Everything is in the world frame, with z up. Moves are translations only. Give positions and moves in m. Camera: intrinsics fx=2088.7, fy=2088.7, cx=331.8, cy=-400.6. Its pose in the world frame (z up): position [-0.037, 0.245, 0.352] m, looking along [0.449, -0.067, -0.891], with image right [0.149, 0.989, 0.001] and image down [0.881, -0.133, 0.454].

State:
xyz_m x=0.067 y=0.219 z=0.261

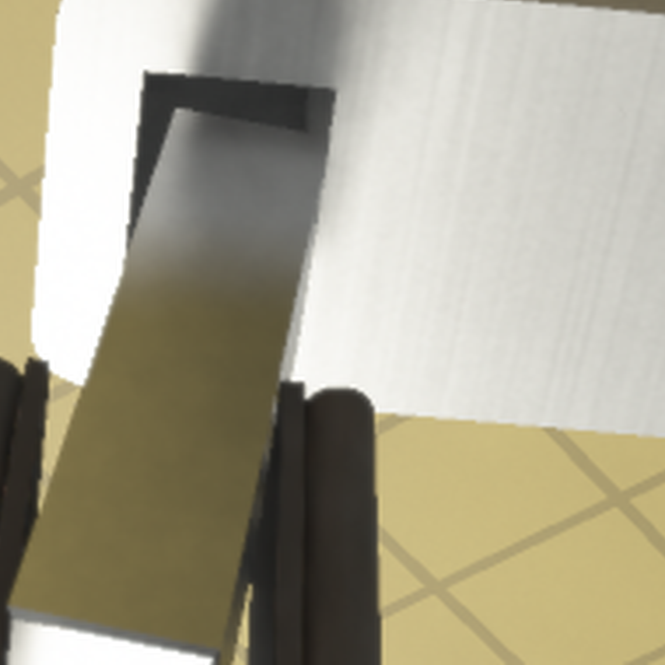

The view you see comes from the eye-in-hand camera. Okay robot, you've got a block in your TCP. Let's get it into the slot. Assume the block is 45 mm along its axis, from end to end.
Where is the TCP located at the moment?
x=0.067 y=0.219 z=0.261
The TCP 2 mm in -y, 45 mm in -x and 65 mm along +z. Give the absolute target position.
x=0.022 y=0.217 z=0.326
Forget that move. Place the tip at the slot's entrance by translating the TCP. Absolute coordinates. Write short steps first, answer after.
Now at x=0.067 y=0.219 z=0.261
Move by x=-0.002 y=-0.001 z=-0.002
x: 0.067 - 0.002 = 0.065
y: 0.219 - 0.001 = 0.218
z: 0.261 - 0.002 = 0.259
Final answer: x=0.065 y=0.218 z=0.259
